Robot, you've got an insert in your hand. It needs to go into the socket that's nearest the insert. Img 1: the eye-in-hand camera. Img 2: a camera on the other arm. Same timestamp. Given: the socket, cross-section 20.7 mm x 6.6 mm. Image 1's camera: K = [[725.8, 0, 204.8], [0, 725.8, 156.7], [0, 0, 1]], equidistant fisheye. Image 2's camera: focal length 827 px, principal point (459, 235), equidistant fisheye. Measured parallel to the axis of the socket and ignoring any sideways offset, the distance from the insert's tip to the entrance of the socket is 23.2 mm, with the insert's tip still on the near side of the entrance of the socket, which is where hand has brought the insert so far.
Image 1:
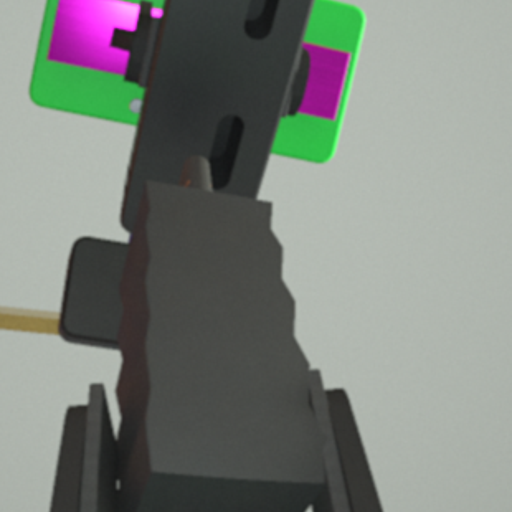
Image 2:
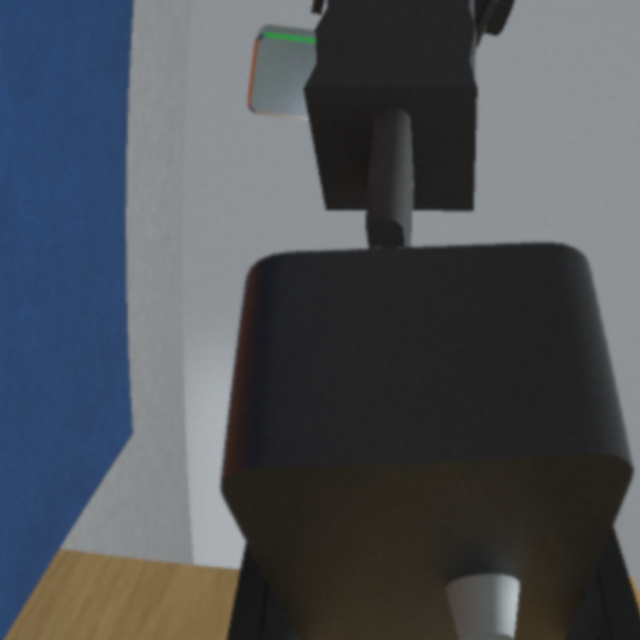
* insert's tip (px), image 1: (188, 190)
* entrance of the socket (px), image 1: (224, 152)
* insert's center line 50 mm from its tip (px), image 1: (201, 364)
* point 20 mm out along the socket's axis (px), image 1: (229, 189)
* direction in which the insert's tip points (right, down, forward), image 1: [-0.06, -0.53, 0.84]
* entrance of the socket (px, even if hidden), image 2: (467, 403)
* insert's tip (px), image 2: (387, 260)
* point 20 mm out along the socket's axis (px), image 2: (456, 278)
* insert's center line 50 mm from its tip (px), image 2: (403, 28)
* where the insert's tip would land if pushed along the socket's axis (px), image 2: (389, 404)
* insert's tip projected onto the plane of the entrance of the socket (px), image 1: (187, 147)
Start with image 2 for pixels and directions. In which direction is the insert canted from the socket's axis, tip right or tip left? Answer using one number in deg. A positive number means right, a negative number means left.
-3.5
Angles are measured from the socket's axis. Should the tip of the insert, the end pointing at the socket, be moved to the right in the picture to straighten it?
Yes
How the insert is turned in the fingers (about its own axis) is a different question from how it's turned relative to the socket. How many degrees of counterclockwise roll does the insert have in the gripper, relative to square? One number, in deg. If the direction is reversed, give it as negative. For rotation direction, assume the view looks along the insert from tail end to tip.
-16.6
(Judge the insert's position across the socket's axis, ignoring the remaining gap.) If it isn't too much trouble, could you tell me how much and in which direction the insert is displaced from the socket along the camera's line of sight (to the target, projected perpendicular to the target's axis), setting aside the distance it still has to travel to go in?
0.6 mm toward the camera
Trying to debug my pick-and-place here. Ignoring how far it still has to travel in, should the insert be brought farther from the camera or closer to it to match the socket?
Farther
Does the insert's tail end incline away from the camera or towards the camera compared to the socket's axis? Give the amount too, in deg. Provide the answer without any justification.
towards, 7.2 degrees
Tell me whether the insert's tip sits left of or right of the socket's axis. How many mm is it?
left, 9.2 mm
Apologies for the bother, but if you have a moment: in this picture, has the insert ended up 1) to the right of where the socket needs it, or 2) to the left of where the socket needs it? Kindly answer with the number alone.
2
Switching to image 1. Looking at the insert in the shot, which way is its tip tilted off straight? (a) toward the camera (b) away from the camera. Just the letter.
a
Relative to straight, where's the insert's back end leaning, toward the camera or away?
It's leaning away from the camera.
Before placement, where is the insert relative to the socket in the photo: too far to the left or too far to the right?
It's too far to the left.
